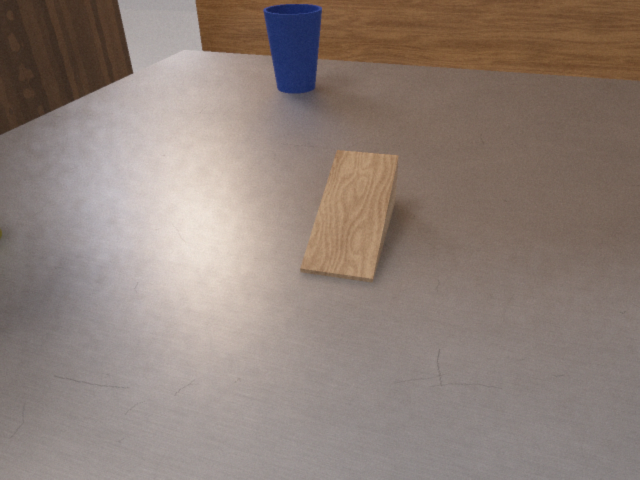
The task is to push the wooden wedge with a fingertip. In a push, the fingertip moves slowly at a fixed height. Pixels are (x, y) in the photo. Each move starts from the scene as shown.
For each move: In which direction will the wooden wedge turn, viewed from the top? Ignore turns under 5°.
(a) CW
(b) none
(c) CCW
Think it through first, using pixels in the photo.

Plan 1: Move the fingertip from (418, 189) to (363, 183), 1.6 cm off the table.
Center of mass: (357, 206)
Looking along the push, its line passes 3.0 cm right of the center of mass.
Pushing on the right turns it counterclockwise.
Answer: c

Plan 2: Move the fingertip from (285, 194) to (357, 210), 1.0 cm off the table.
Center of mass: (357, 206)
The line of the push goes through the center of mass.
That leaves almost no lever to turn it.
Answer: b

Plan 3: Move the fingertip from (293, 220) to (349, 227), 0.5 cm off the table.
Center of mass: (357, 206)
Looking along the push, its line passes 1.6 cm right of the center of mass.
Pushing on the right turns it counterclockwise.
Answer: c
